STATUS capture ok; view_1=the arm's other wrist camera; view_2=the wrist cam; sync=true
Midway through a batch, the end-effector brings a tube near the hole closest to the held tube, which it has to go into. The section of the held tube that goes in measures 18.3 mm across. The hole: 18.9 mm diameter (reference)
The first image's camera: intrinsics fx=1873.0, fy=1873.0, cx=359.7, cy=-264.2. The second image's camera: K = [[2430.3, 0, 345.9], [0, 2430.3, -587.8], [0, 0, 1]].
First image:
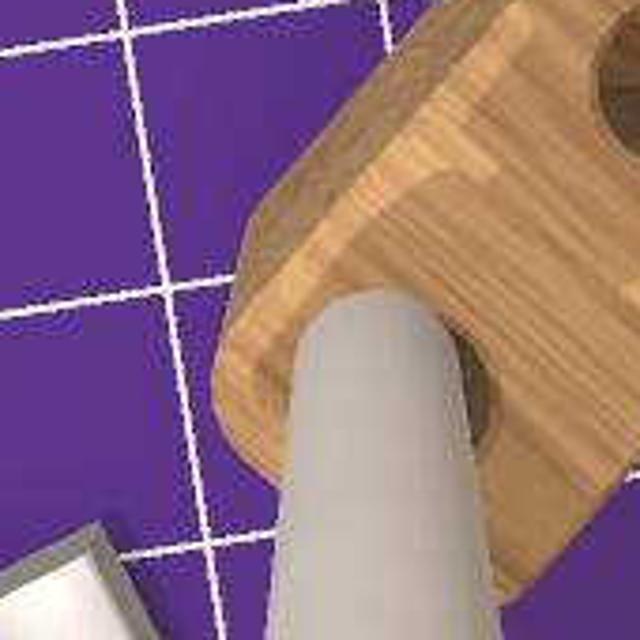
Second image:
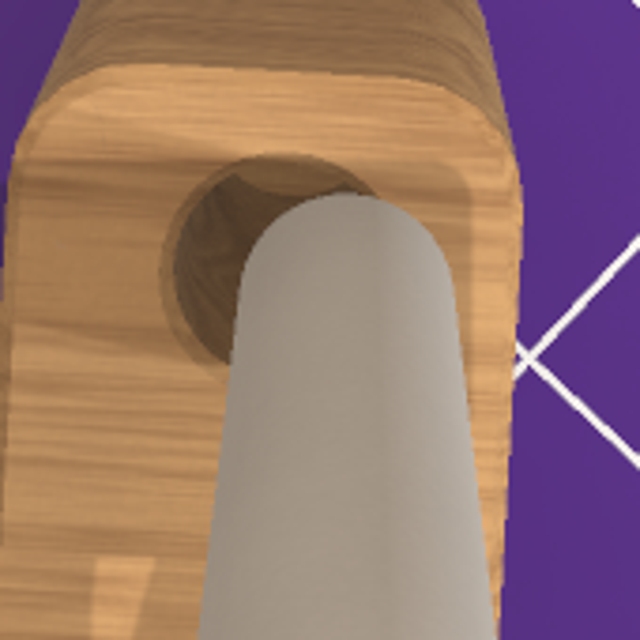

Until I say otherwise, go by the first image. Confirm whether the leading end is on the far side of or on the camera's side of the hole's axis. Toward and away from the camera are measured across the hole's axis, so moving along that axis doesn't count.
Camera's side
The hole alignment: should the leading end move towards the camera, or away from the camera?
Away
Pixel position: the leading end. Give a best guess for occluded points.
[376, 370]
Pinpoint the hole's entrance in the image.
[408, 404]
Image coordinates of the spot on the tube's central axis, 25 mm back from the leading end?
[378, 457]
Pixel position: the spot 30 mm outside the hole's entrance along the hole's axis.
[416, 516]
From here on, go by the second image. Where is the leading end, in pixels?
[346, 297]
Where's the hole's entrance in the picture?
[282, 275]
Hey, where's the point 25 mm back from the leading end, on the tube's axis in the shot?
[346, 418]
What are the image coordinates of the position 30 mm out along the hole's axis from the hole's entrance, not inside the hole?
[271, 420]
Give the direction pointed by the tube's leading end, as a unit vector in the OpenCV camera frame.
[0.00, 0.00, 1.00]
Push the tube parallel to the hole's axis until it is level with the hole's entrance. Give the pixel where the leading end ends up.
[346, 290]
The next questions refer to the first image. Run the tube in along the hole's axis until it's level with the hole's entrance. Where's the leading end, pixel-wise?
[376, 365]
